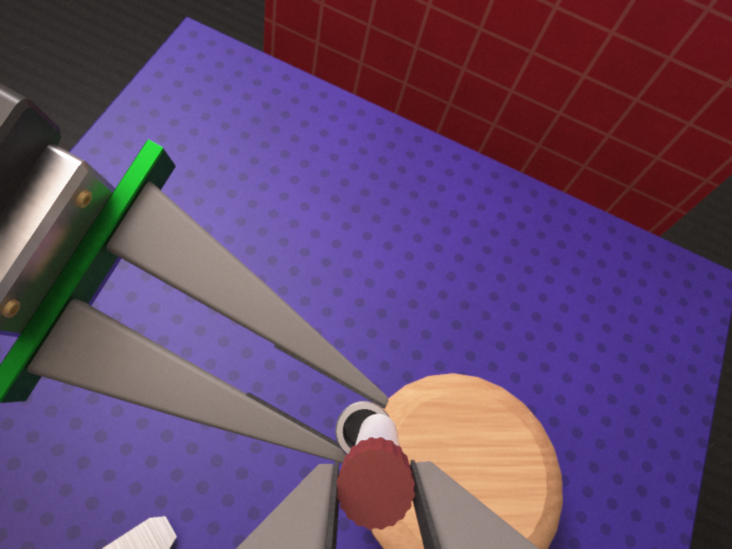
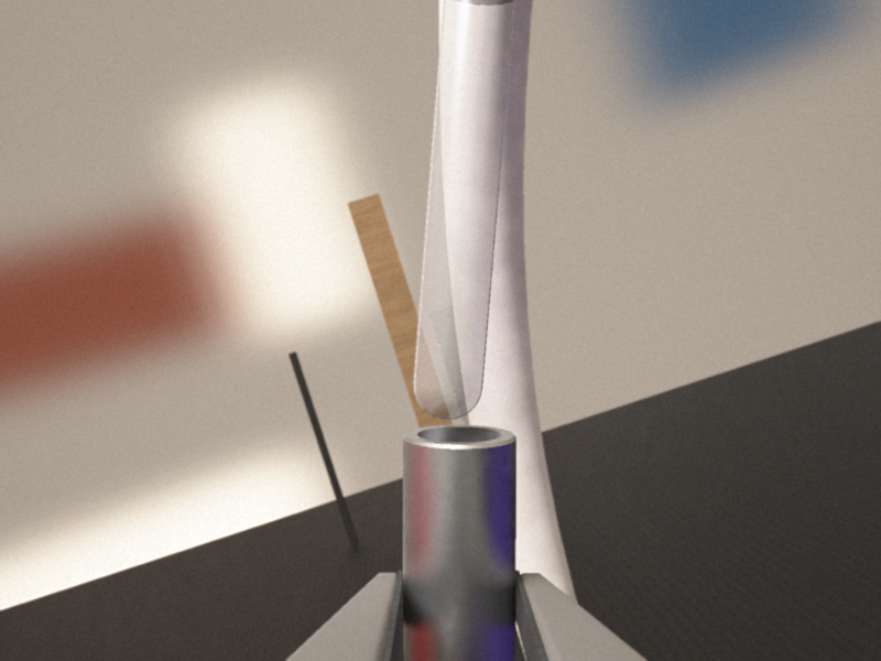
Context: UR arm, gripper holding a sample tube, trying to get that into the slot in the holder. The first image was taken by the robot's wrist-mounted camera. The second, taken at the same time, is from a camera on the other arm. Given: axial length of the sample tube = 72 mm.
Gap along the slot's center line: 1.6 mm
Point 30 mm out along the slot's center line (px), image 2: [460, 208]

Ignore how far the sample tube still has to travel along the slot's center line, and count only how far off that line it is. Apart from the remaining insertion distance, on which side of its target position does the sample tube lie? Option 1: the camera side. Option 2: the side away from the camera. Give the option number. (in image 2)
2

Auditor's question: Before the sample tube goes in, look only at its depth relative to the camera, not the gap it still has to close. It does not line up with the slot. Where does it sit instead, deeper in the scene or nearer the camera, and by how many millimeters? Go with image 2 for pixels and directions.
Deeper in the scene, 3.1 mm
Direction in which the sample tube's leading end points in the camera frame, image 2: [-0.08, 1.00, 0.05]
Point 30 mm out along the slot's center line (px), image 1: [365, 438]
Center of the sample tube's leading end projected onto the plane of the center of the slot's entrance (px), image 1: [378, 430]
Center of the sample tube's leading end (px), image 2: [445, 418]

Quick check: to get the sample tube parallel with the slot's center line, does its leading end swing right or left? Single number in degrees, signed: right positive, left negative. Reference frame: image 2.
5
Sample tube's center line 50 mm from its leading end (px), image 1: [376, 464]
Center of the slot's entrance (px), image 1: [364, 431]
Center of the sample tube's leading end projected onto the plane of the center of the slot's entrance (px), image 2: [445, 429]
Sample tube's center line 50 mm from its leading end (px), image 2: [475, 49]
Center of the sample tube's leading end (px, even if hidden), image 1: [378, 430]
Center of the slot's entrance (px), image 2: [459, 434]

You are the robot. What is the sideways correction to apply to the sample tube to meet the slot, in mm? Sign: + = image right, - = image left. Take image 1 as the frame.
-3.7 mm

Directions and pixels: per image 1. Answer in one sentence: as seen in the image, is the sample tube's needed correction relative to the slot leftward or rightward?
Its needed correction is leftward.
